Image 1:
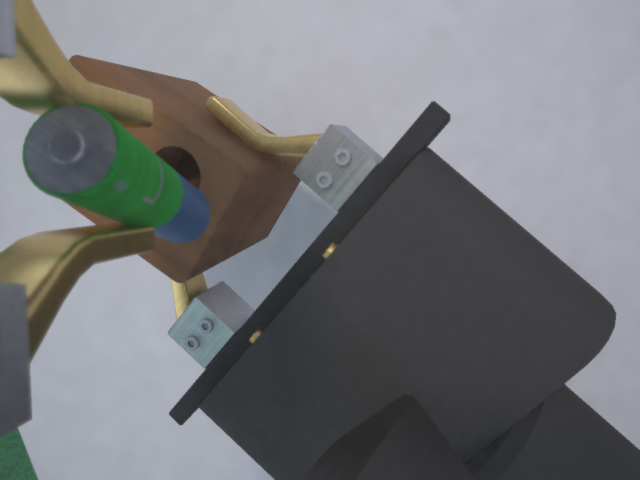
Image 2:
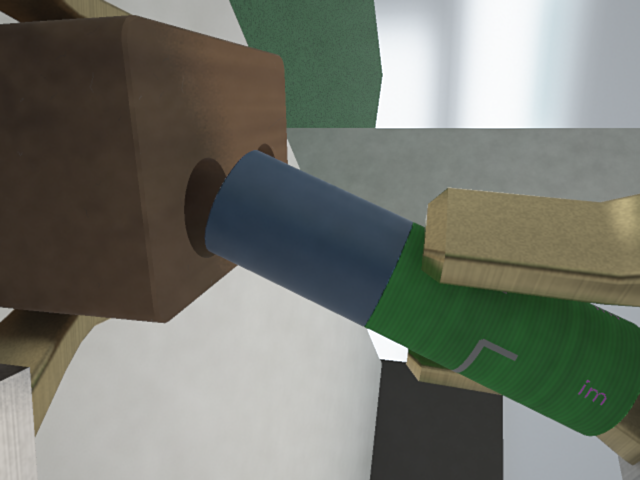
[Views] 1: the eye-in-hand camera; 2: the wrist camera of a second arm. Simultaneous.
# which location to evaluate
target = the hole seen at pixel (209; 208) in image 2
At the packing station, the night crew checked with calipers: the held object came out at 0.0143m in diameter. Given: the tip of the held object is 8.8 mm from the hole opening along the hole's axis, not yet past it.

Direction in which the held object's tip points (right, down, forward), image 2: [-0.90, -0.42, 0.11]
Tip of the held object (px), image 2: (232, 200)
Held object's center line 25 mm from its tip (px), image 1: (141, 190)
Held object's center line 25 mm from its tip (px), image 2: (411, 285)
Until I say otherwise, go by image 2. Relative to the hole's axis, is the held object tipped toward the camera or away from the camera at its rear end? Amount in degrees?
5° away
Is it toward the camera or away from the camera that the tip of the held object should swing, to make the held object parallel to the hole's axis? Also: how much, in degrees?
5° away
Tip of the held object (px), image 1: (182, 214)
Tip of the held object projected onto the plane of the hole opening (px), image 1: (199, 209)
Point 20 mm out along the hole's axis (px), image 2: (335, 212)
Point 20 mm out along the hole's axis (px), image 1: (124, 182)
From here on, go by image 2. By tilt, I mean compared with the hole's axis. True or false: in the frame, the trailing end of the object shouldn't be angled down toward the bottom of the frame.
True
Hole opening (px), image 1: (173, 175)
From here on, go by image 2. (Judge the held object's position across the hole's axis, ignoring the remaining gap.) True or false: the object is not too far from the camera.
True
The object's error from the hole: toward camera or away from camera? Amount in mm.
Toward camera, 11 mm.
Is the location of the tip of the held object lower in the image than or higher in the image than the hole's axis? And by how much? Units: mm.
1 mm higher
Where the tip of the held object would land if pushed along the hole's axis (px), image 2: (171, 198)
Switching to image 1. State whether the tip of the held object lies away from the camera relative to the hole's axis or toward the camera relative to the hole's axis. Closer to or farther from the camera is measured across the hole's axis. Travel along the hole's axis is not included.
Toward
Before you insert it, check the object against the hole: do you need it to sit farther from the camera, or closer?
Farther
